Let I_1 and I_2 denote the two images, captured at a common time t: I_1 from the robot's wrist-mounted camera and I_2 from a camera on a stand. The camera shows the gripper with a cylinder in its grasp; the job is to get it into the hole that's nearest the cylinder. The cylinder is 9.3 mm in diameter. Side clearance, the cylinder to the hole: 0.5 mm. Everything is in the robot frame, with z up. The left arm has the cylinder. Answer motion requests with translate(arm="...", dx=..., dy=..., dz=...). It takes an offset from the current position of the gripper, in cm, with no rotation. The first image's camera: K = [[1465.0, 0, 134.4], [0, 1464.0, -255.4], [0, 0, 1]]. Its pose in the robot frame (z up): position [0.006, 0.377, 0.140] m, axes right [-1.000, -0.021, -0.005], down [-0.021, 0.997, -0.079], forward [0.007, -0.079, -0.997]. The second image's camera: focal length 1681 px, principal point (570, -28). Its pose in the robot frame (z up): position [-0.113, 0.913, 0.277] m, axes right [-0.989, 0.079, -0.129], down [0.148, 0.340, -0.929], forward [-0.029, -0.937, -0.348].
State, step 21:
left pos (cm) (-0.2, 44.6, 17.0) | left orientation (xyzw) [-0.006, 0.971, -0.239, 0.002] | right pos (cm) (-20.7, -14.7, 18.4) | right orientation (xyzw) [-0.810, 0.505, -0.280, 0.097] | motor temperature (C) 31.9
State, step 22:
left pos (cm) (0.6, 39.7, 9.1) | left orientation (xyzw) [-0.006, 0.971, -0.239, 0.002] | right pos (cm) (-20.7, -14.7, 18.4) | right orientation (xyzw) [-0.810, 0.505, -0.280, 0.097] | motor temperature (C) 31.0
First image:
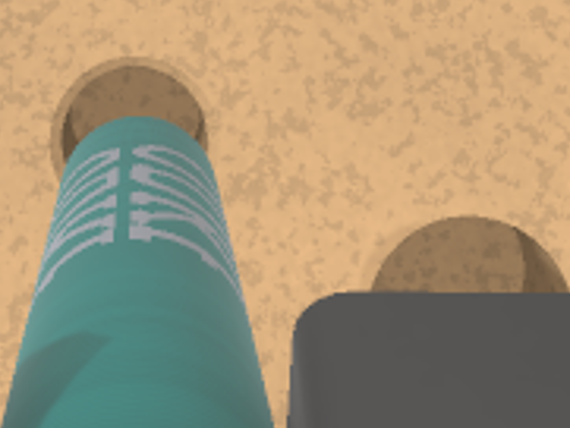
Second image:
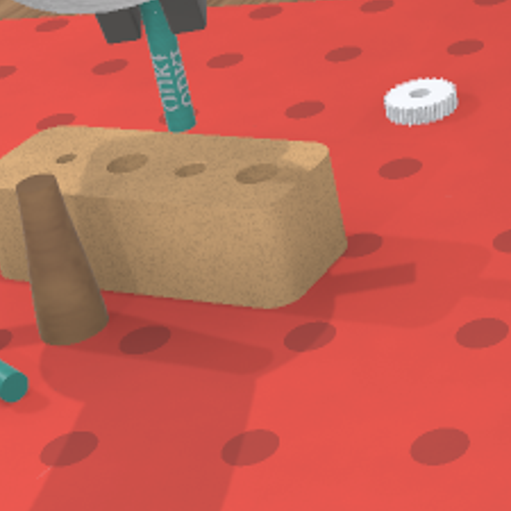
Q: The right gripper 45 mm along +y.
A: translate(arm="right", dx=0.0, dy=4.5, dz=0.0)
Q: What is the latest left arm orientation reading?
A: [-0.006, 0.971, -0.239, 0.002]
